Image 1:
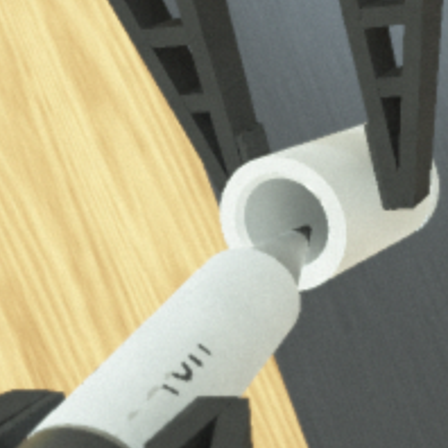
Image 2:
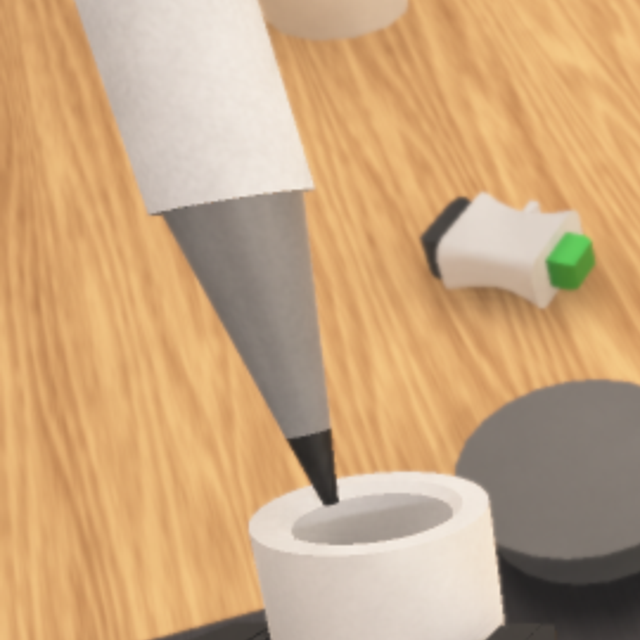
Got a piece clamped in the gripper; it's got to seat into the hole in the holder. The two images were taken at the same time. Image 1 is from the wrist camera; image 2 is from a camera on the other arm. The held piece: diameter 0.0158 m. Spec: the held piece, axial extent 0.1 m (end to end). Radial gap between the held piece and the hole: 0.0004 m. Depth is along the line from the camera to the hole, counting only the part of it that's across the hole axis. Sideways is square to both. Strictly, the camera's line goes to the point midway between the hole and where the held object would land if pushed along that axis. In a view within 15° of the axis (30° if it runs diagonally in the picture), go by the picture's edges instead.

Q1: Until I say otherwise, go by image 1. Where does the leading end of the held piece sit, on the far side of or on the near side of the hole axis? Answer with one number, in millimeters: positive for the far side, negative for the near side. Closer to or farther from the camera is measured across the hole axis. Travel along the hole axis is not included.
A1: -4.3
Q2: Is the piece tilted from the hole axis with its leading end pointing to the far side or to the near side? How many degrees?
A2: Far side, 9°
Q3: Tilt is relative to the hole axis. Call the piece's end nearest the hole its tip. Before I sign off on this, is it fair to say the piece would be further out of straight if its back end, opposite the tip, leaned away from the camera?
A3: No
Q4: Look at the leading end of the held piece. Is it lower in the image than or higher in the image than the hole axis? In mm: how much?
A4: Lower, 2.4 mm
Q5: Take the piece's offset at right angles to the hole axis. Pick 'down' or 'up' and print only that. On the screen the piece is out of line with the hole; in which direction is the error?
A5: down
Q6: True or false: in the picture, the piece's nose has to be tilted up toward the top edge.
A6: False
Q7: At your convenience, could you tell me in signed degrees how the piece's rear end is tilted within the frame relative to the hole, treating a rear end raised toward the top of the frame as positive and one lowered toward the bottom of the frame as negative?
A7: -10°
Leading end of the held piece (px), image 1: [307, 228]
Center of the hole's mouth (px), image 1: [282, 224]
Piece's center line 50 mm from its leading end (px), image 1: [209, 341]
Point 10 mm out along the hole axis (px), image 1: [253, 237]
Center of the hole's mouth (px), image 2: [372, 510]
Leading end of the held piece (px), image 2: [331, 504]
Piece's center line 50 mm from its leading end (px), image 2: [176, 26]
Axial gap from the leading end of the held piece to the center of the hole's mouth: 0.3 mm
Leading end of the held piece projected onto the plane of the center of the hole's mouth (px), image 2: [331, 506]
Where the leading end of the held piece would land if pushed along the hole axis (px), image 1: [308, 228]
